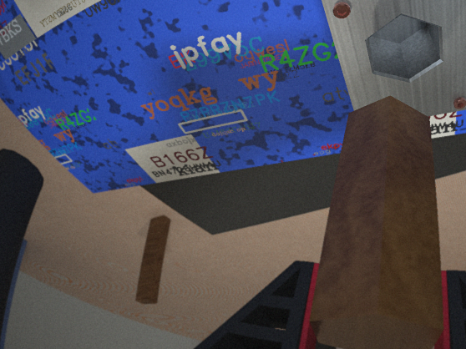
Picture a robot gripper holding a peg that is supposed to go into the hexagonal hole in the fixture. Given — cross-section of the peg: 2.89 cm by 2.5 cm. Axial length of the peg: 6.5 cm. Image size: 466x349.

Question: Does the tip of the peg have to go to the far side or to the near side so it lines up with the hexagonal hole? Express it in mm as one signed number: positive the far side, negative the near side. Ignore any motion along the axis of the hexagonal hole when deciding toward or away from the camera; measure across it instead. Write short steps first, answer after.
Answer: Leading end at (388, 133), hexagonal hole at (405, 50)
Gap along the axis ≈ 29.3 mm
Pushed straight in, it lands at (378, 75)
Its miss has a component of 18.7 px to the far side
Scale that way ≈ 2.11 px/mm
Offset = 18.7 / 2.11 = 8.9 mm
Answer: -8.9
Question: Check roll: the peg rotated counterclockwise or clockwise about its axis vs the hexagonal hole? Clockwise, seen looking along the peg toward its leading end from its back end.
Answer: clockwise
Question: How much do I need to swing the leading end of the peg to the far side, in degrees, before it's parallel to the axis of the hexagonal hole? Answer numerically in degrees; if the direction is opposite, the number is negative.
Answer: -11
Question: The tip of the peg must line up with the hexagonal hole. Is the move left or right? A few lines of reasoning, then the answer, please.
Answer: Leading end at (388, 133), hexagonal hole at (405, 50)
Gap along the axis ≈ 29.3 mm
Pushed straight in, it lands at (378, 75)
Its miss has a component of 32.6 px left
Scale that way ≈ 2.7 px/mm
Offset = 32.6 / 2.7 = 12.1 mm
Answer: right
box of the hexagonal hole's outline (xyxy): [368, 17, 440, 79]
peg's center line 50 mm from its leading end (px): (379, 274)
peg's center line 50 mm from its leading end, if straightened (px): (413, 286)
